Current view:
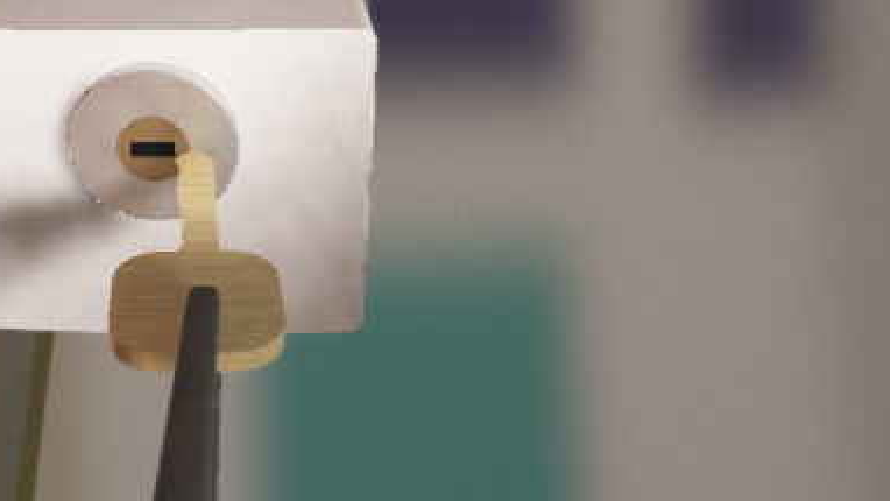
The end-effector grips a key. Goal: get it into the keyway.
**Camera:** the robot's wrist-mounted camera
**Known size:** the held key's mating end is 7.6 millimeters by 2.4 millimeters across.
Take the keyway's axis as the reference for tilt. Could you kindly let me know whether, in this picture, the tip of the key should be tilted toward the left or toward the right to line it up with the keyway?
The tip should be tilted toward the right.
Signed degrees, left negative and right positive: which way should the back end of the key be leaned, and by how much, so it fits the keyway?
-3°
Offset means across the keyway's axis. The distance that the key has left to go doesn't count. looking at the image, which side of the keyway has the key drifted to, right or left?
right
